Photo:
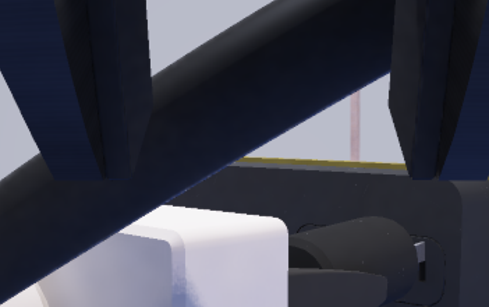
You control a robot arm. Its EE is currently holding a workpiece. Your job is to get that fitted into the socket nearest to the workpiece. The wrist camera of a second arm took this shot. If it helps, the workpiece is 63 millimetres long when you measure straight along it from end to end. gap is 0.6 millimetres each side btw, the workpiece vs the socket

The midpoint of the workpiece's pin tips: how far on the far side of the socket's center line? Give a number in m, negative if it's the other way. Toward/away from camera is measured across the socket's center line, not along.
-0.0055

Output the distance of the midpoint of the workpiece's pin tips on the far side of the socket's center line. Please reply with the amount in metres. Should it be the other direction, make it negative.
-0.0055

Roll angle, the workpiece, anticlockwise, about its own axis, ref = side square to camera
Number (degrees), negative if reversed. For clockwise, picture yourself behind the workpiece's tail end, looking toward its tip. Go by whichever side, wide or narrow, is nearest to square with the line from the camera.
-22

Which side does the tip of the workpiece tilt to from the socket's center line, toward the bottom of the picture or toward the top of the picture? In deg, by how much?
Up, 3°

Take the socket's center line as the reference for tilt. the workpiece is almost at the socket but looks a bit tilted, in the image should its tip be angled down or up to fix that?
its tip should be angled down.

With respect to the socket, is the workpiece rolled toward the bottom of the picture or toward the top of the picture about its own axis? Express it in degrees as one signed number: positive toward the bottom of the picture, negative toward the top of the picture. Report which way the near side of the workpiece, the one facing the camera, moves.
0

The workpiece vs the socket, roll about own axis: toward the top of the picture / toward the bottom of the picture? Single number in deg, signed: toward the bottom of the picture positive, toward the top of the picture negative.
0

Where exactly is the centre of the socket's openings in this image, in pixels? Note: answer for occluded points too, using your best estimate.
(406, 269)

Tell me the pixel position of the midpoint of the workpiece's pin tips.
(407, 249)

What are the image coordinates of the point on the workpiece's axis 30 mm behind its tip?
(358, 265)

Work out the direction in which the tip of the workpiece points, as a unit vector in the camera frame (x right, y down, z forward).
[0.65, -0.11, 0.75]

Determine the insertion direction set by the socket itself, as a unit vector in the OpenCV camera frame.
[0.66, -0.06, 0.75]

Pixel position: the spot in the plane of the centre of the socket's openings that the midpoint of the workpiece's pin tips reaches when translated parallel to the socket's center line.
(414, 247)

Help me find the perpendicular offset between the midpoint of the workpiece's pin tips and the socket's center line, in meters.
0.0087 m
